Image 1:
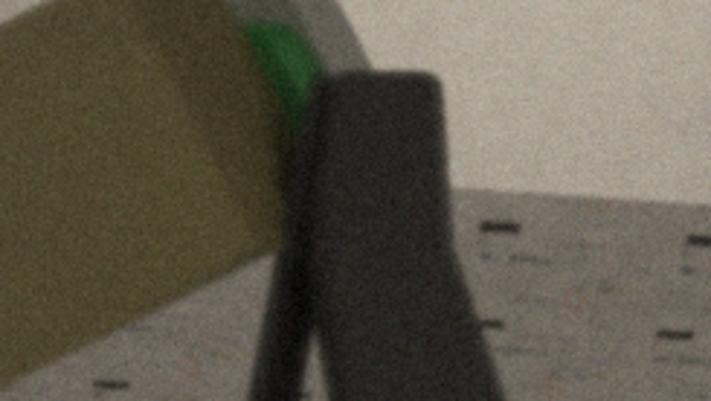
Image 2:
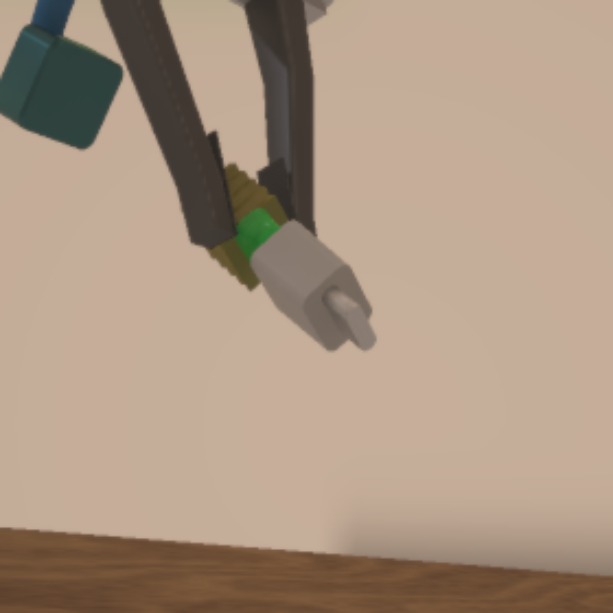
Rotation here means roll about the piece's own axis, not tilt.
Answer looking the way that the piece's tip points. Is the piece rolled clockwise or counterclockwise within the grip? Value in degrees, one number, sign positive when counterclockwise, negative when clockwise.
27
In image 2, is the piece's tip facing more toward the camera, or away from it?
toward
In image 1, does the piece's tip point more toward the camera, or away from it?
away
